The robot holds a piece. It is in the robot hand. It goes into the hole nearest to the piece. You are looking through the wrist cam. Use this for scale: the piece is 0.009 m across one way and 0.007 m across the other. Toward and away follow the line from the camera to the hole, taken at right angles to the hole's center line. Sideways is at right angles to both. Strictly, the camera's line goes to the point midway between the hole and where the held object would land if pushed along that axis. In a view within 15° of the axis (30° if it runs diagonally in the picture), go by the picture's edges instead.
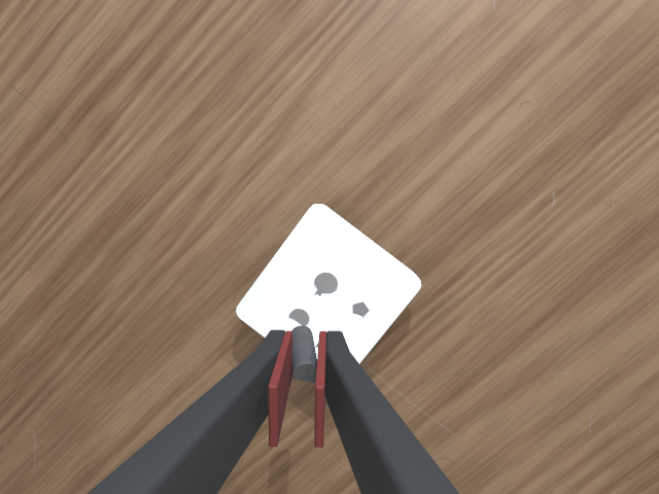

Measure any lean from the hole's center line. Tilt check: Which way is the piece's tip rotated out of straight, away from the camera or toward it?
The tip is rotated 3° toward the camera.
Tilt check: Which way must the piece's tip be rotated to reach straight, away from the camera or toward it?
The tip must be rotated 3° away from the camera.
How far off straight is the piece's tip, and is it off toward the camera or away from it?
3°, toward the camera
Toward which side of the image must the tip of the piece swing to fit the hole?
Right
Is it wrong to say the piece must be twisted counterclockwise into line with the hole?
Yes
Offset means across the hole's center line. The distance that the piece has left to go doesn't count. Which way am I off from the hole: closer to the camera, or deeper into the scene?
Closer to the camera.
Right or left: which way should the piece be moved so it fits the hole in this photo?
left
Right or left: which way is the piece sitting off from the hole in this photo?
right
